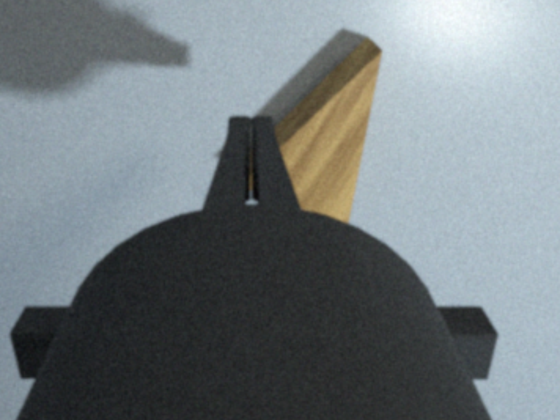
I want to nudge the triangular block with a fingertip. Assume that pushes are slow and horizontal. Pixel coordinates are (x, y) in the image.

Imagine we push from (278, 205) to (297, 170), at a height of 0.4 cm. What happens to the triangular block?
It slides along with almost no turn.
